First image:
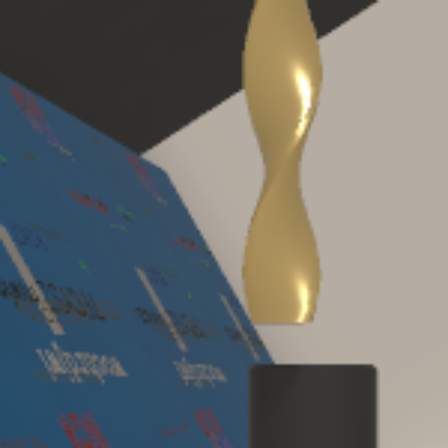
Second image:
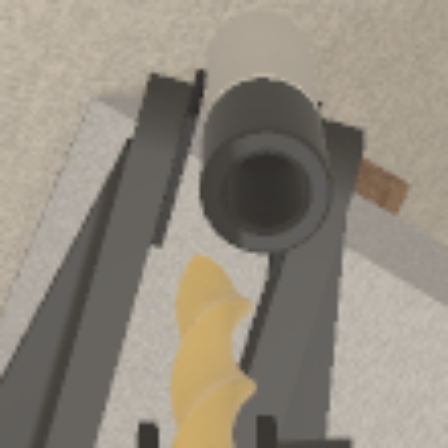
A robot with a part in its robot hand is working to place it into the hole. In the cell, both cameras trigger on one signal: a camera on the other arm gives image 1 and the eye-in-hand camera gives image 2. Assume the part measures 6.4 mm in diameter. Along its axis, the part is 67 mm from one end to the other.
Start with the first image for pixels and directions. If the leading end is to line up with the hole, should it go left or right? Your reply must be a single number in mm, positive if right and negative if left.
2.7
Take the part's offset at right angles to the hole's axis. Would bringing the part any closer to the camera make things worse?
Yes
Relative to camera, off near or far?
Near
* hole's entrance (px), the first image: [313, 364]
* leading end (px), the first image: [281, 323]
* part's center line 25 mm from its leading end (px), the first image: [283, 5]
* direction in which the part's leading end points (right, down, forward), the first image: [-0.01, 0.99, 0.10]
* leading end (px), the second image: [214, 285]
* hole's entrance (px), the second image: [266, 192]
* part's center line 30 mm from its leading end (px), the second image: [212, 440]
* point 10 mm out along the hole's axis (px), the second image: [268, 230]
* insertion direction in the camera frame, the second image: [0.01, -0.30, 0.95]
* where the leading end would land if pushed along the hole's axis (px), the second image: [214, 271]
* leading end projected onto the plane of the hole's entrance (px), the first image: [281, 363]
